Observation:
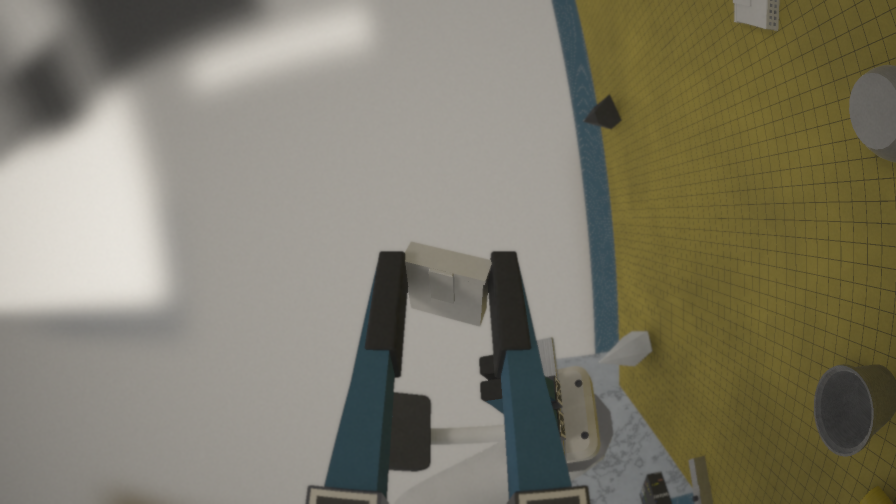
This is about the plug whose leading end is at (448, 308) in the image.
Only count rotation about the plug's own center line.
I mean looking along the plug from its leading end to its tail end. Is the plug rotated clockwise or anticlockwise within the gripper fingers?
Anticlockwise

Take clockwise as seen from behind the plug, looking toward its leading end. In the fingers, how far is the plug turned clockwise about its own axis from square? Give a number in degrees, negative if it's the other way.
19

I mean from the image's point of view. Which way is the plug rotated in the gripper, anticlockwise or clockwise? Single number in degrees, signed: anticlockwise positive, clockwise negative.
-19

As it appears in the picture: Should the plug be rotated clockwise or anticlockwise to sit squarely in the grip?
Anticlockwise
